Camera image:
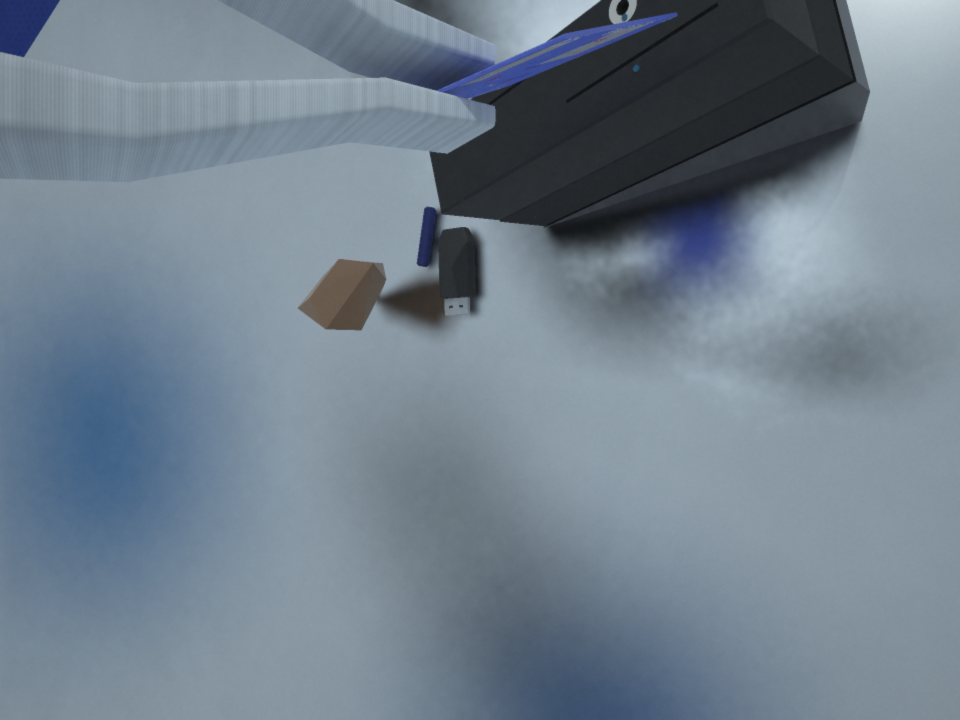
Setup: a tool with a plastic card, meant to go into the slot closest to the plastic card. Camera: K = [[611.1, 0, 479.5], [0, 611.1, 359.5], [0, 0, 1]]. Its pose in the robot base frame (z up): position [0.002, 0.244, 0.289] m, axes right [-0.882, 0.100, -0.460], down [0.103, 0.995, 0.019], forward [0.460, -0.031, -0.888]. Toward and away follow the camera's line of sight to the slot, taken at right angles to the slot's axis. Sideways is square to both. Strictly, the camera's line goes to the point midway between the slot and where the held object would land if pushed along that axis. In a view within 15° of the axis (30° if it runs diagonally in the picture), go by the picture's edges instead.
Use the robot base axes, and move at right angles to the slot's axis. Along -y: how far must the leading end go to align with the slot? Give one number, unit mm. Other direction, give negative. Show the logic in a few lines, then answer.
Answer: Move toward the bottom of the picture ≈ -4.0 mm, along [0.62, 0.75, -0.24]
Move to the far side ≈ -3.4 mm, along [0.71, -0.66, -0.22]
y: -4.0 × 0.75 + -3.4 × -0.66 = -0.8 mm
Final answer: 0.8
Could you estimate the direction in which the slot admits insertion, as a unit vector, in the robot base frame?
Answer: [-0.33, -0.04, -0.94]
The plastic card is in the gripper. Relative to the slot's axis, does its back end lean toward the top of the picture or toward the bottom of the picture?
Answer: down
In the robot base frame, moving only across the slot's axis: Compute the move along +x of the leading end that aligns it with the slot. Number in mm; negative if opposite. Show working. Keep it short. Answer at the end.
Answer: Move toward the bottom of the picture ≈ -4.0 mm, along [0.62, 0.75, -0.24]
Move to the far side ≈ -3.4 mm, along [0.71, -0.66, -0.22]
x: -4.0 × 0.62 + -3.4 × 0.71 = -4.9 mm
Final answer: -4.9
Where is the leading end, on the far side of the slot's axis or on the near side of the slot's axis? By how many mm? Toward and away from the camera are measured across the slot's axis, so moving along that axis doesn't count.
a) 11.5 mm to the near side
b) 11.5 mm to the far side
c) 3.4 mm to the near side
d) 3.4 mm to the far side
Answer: d
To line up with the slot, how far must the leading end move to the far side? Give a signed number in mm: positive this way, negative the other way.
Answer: -3.4
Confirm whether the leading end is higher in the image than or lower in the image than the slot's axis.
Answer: lower
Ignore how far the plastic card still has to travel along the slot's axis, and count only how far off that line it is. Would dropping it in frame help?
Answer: No
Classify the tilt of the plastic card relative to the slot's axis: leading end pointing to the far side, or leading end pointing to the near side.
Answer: far side
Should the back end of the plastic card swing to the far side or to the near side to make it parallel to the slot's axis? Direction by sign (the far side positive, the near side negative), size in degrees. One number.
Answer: 25
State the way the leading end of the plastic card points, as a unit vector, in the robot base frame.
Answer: [-0.10, -0.45, -0.89]
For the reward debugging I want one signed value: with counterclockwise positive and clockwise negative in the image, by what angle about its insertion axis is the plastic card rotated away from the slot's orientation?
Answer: -9°
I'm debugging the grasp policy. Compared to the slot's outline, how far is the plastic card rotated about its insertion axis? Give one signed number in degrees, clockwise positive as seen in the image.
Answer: 9°
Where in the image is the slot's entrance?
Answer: [634, 58]
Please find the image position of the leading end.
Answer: [584, 52]
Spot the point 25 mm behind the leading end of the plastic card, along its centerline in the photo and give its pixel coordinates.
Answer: [553, 61]
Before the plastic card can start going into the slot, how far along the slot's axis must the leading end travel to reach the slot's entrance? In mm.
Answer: 18.4 mm
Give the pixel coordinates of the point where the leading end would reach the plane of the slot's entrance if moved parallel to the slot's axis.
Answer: [620, 67]
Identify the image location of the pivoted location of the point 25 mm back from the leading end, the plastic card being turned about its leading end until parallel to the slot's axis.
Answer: [528, 27]
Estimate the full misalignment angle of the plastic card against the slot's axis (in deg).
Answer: 27
